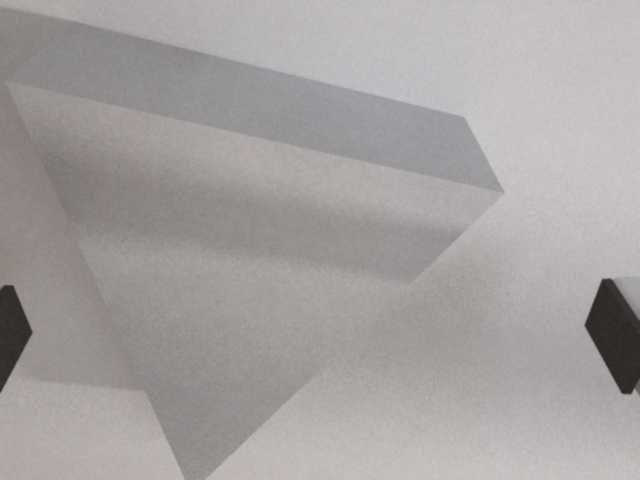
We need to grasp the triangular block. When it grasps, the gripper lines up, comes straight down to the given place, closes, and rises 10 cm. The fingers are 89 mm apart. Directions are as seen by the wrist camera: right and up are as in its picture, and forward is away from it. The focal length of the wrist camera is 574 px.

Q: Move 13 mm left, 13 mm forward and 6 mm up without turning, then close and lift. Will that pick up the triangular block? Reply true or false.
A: true
